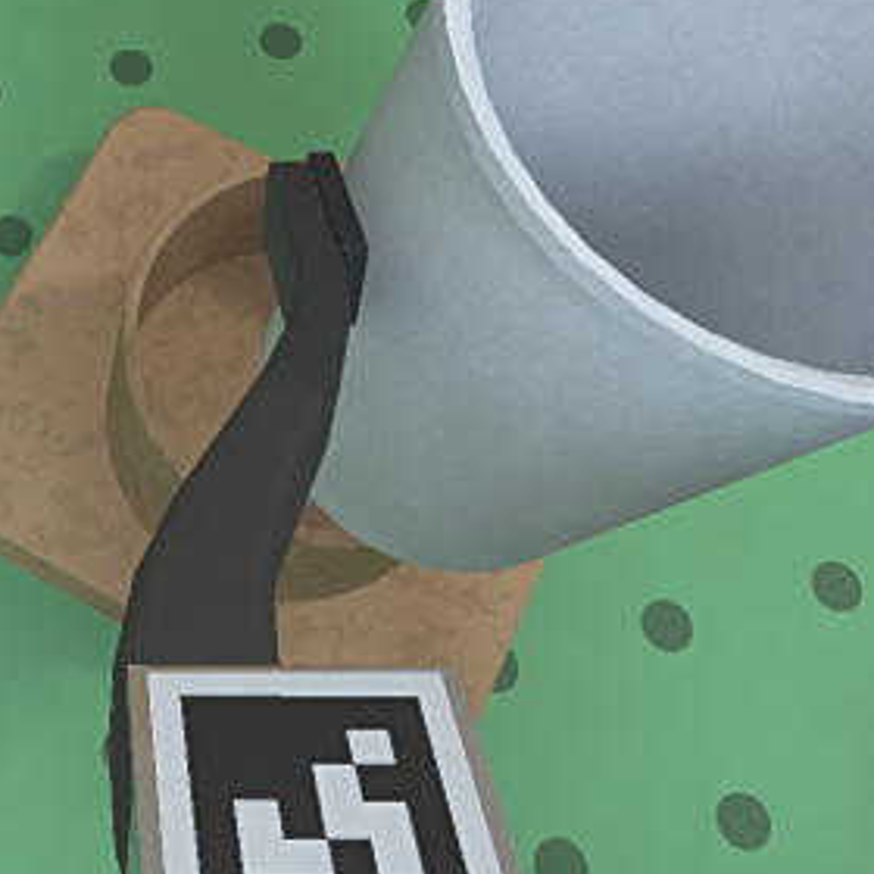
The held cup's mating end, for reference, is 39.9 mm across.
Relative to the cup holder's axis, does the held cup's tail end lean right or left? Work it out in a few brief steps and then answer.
Leading end at (441, 388)
50 mm back along its center line: (668, 179)
If it were straight, that would be at (619, 179)
The difference has a component of 49.9 px right
At about 12.88 px/mm, that's 49.9 / 12.88 = 3.9 mm
Its tail end leans asin(3.9 / 50) = 4° that way, so its leading end points left
Answer: right
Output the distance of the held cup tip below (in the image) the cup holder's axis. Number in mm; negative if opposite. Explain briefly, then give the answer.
Leading end at (441, 388), cup holder at (327, 340)
Gap along the axis ≈ 24.1 mm
Pushed straight in, it lands at (388, 451)
Its miss has a component of 111.0 px down in the image
Scale that way ≈ 7.61 px/mm
Offset = 111.0 / 7.61 = 14.6 mm
Answer: 14.6
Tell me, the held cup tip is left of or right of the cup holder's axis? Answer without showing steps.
right
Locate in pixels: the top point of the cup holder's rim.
(312, 169)
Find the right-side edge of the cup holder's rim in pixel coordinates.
(518, 341)
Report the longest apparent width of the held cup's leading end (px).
379 px
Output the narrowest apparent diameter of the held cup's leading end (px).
323 px
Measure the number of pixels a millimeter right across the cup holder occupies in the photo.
7.8
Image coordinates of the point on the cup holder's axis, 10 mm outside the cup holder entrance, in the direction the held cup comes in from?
(344, 311)
